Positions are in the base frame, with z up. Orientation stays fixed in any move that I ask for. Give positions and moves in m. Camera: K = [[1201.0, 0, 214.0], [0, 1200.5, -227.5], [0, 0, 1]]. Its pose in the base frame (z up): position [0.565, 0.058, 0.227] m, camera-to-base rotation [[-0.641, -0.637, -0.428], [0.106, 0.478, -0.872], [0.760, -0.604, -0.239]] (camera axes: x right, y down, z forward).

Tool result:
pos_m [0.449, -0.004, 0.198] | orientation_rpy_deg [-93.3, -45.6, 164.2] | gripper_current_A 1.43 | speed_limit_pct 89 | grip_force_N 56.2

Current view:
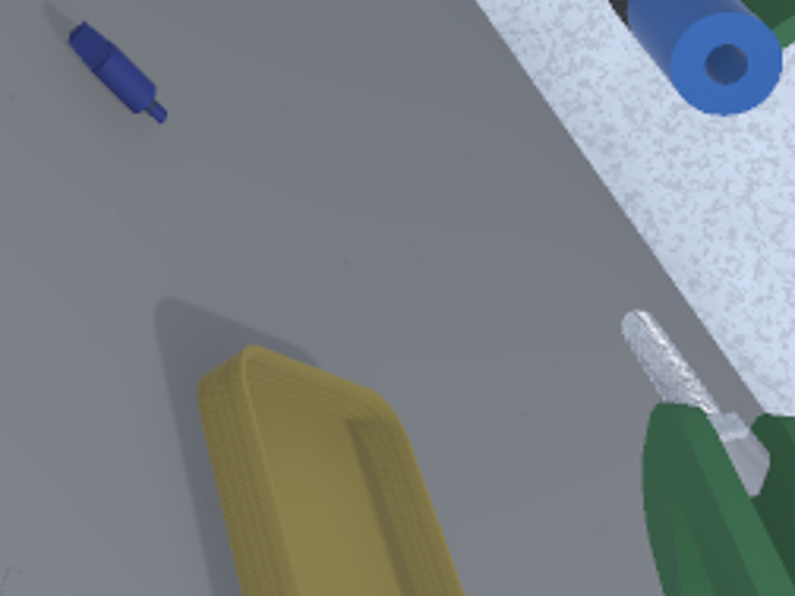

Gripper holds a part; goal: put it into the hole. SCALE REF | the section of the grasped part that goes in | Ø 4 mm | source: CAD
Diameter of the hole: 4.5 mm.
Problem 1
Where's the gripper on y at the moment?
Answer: -0.004 m
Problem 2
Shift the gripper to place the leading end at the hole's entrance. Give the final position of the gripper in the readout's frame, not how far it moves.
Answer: [0.463, -0.015, 0.222]
